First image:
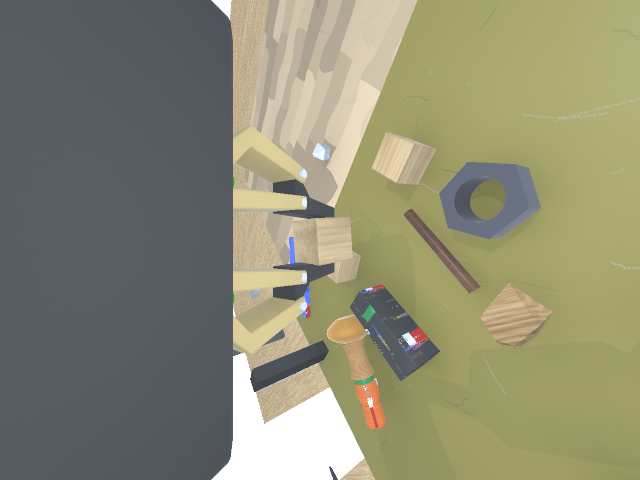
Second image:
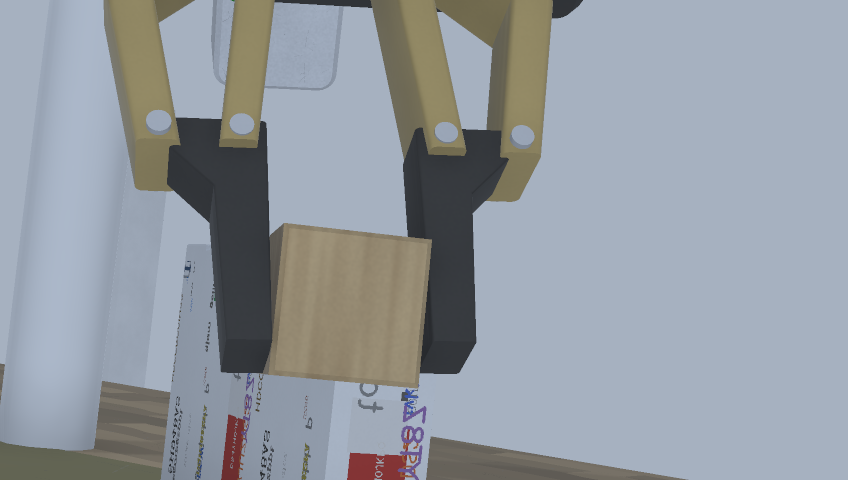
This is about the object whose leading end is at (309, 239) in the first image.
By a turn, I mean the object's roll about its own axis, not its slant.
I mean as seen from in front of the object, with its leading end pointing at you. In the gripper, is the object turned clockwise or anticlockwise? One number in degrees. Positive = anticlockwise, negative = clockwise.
-5
